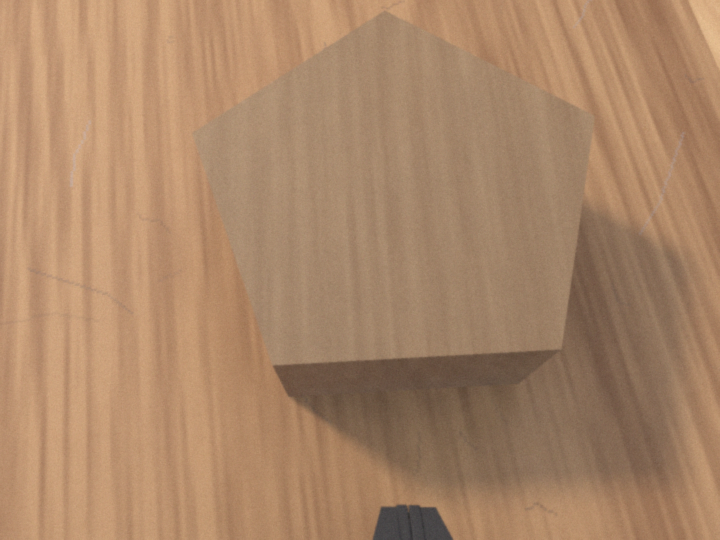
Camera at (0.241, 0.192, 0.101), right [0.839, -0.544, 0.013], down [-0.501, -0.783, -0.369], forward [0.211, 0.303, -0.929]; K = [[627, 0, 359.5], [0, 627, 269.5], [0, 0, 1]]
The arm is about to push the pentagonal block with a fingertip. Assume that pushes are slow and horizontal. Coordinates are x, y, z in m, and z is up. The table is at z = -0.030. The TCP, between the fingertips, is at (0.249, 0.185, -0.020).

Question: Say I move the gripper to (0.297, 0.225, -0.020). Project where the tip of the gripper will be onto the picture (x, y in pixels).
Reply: (486, 225)

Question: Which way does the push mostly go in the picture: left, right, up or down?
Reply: up

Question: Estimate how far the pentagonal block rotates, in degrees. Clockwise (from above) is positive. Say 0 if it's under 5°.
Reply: -31
